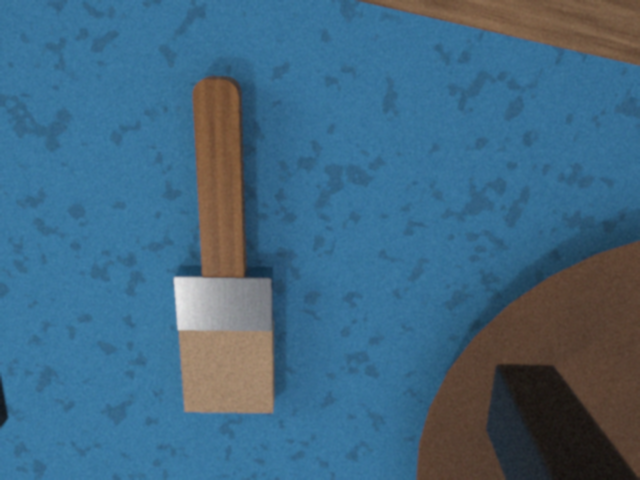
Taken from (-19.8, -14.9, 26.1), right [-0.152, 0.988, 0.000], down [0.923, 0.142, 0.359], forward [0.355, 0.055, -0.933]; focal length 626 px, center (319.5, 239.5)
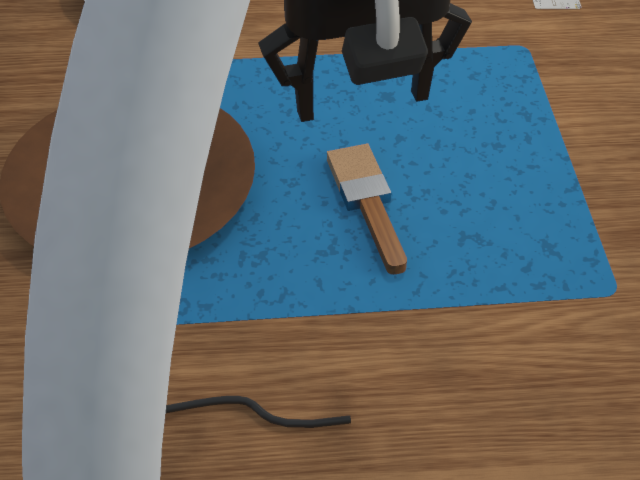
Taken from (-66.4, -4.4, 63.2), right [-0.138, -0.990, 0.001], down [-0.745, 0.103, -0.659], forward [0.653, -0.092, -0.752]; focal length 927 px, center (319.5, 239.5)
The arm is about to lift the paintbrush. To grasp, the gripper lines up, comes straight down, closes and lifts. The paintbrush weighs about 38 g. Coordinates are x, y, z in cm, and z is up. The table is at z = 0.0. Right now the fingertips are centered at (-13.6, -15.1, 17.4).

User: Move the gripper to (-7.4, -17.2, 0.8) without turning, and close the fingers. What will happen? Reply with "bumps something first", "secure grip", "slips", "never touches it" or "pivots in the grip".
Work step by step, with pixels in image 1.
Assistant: Open fingertips: (136, 282) and (315, 287)
Their height above the table: 0.8 cm
Way in: clear.
The fingers overlap it by 0.5 cm from their tips.
Width at the pads: 4.1 cm
Once gripped, the pads press on it head-on.
Weight: about 38 g
Center of mass: (225, 283), 0.2 cm horizontally from the middle of where it's gripped
The pads can hold that.
Answer: secure grip
